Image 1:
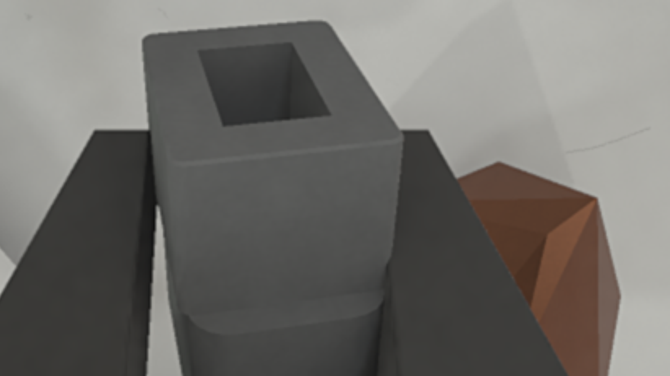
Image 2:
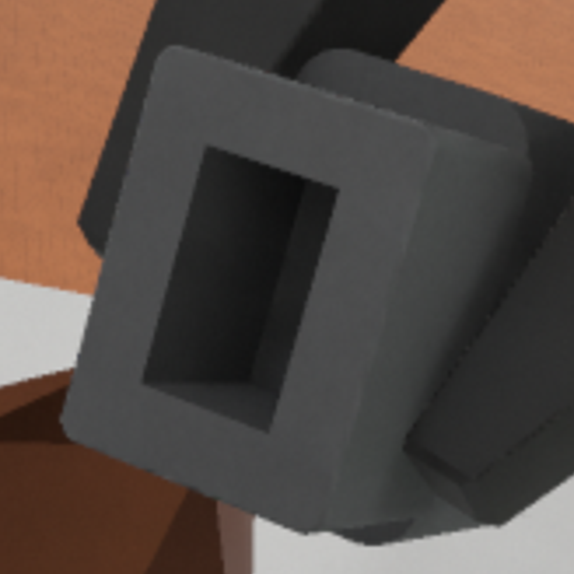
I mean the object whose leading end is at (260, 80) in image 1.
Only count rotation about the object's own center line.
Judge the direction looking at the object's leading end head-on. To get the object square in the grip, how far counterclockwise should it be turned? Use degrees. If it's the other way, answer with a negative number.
-12

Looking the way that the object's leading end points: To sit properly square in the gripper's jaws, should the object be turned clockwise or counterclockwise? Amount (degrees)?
Counterclockwise, 12°

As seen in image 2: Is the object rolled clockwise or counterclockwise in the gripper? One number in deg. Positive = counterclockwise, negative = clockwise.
+12

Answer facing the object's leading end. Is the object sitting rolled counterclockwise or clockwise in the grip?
Counterclockwise
